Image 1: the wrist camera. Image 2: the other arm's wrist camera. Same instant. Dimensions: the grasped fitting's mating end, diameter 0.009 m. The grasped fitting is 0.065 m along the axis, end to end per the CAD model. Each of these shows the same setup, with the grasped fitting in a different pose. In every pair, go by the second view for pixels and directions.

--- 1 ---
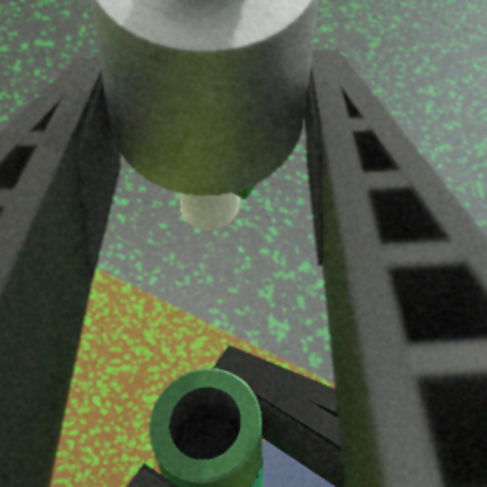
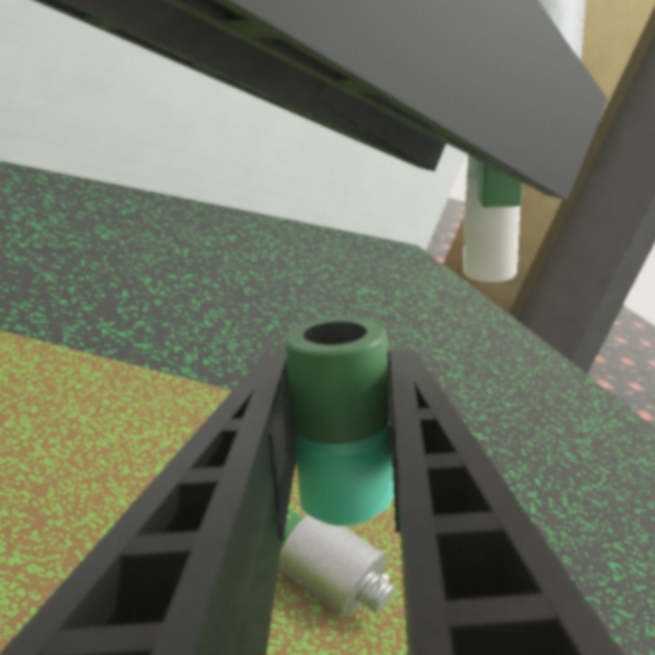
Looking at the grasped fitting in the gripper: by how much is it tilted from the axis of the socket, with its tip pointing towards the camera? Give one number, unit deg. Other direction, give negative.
-1.9

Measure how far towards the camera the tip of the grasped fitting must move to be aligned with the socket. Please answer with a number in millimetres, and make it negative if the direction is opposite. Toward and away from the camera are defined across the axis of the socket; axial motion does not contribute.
19.2

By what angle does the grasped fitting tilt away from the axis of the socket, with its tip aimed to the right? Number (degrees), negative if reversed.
-1.6

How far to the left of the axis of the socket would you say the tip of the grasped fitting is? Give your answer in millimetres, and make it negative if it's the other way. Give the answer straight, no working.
-24.7

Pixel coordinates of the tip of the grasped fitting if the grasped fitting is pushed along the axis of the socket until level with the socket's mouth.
[489, 286]

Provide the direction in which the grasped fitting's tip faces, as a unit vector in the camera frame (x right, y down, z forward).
[-0.02, 0.91, 0.40]

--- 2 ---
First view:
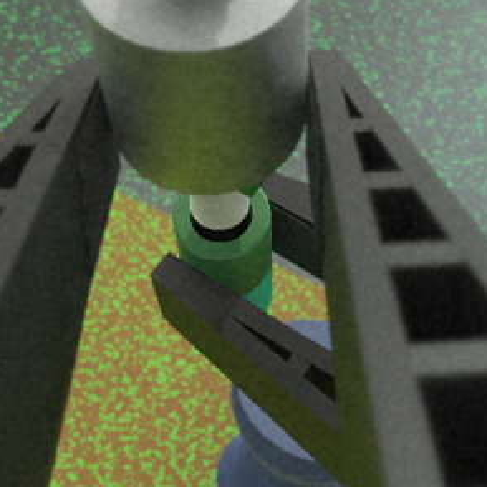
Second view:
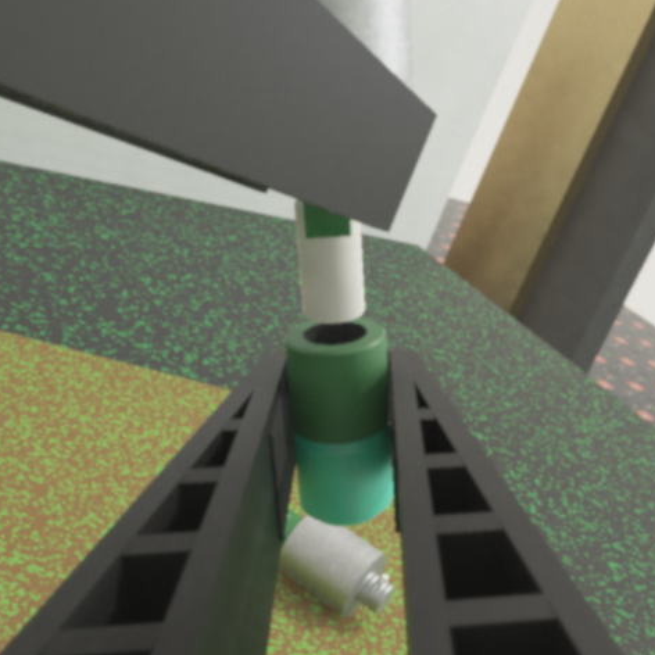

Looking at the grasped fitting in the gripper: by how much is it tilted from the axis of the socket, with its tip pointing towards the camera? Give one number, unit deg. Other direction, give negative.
0.0

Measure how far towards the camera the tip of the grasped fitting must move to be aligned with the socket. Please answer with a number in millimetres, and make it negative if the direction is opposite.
0.0

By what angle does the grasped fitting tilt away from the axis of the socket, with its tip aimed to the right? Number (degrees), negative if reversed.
0.0

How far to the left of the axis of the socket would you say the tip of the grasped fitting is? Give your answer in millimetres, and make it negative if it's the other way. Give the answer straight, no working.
0.0

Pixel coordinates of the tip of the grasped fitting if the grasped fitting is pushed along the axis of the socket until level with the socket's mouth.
[335, 332]

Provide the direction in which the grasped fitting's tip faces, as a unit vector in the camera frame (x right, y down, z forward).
[0.01, 0.93, 0.38]

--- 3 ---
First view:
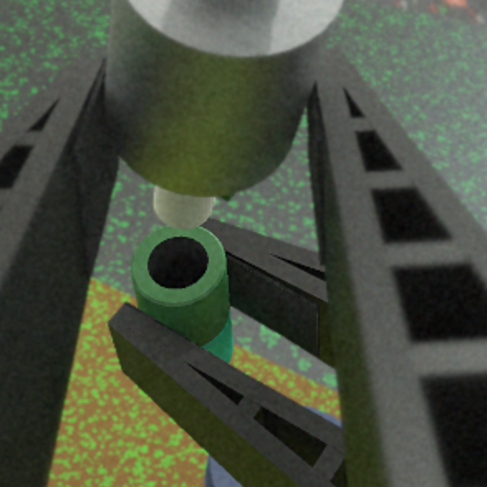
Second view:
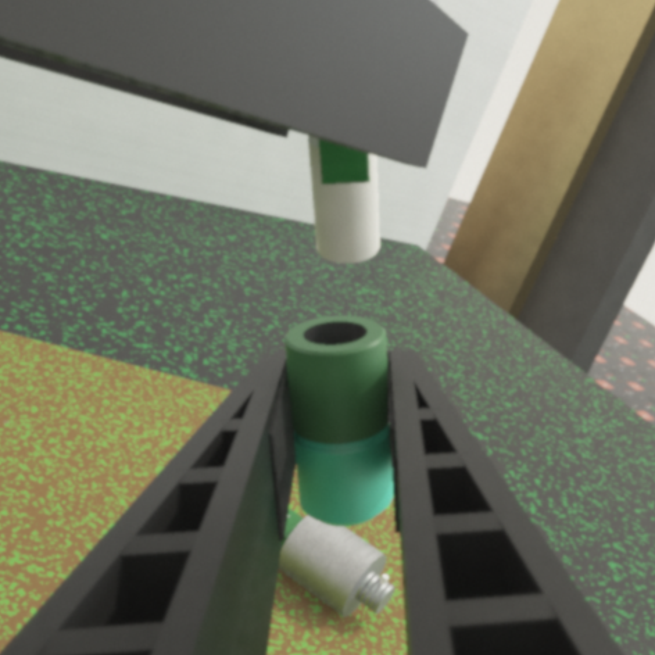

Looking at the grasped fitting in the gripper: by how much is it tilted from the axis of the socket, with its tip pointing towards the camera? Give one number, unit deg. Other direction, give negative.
-12.3

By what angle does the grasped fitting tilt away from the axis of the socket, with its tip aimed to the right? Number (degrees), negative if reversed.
0.0

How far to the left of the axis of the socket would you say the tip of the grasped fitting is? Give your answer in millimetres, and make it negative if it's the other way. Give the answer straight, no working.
-2.7

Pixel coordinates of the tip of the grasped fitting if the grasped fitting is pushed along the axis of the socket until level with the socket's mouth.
[353, 332]

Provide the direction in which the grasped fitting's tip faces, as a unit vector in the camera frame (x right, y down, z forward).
[-0.02, 0.83, 0.56]

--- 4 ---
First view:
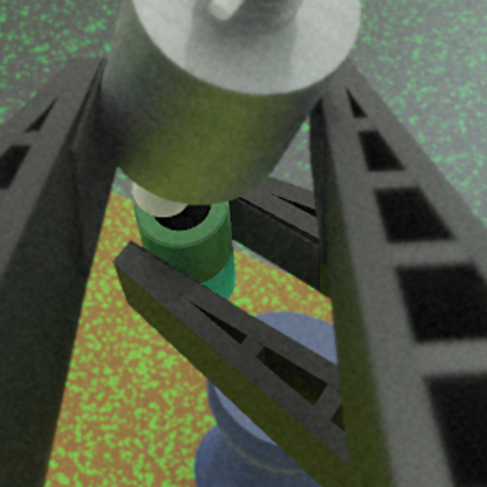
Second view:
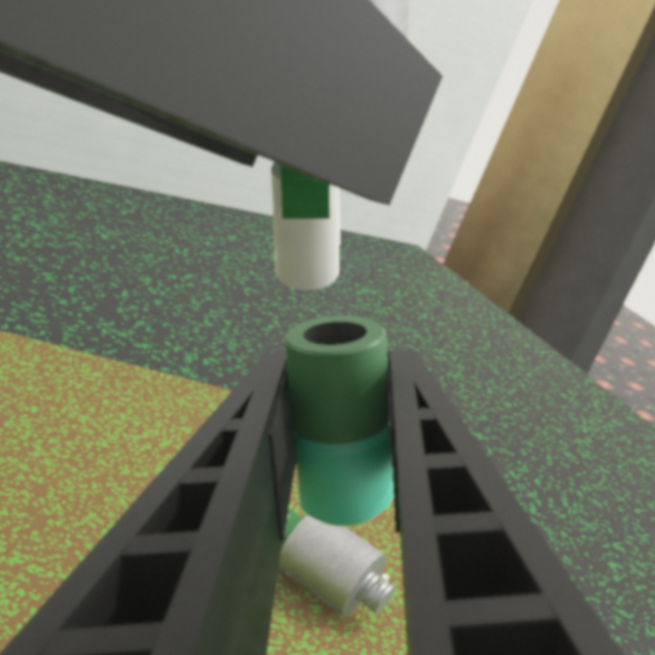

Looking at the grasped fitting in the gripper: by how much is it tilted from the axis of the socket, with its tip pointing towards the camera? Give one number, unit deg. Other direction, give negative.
-16.3

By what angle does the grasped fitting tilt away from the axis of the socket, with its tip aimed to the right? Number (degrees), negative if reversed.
-2.9

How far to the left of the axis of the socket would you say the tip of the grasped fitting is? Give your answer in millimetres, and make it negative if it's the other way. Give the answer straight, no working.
3.4

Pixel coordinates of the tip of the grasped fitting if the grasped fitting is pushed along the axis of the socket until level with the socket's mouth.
[312, 333]

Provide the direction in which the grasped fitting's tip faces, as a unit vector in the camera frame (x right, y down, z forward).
[-0.09, 0.79, 0.61]
